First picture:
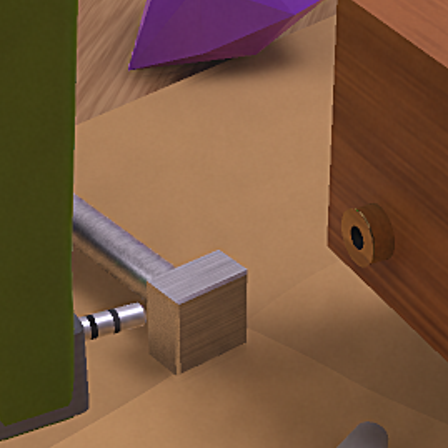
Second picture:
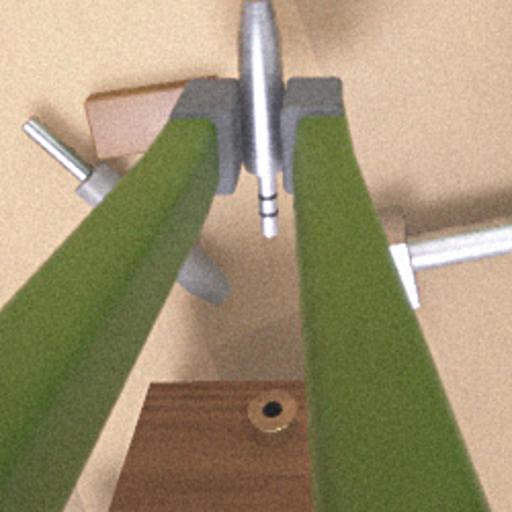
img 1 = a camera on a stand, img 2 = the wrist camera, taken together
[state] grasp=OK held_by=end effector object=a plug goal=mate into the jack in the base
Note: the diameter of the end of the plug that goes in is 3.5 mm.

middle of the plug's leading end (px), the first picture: (142, 313)
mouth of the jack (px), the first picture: (357, 237)
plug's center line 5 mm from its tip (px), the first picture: (110, 321)
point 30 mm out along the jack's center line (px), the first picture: (180, 288)
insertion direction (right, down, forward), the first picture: [0.86, -0.24, 0.45]
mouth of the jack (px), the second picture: (272, 409)
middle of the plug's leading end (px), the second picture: (269, 232)
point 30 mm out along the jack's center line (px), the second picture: (265, 270)
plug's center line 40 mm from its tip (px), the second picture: (258, 27)
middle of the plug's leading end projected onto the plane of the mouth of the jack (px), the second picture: (277, 397)
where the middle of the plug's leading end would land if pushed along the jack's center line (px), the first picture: (353, 251)
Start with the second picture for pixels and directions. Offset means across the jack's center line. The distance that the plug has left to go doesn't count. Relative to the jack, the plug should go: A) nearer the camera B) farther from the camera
A
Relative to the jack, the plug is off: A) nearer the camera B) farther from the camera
B
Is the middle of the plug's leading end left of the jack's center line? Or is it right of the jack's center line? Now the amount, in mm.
right, 1 mm
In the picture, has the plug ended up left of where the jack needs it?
No
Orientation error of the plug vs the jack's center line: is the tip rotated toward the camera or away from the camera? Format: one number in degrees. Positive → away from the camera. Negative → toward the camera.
+2
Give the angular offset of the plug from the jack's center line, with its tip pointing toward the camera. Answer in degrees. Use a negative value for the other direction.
-2
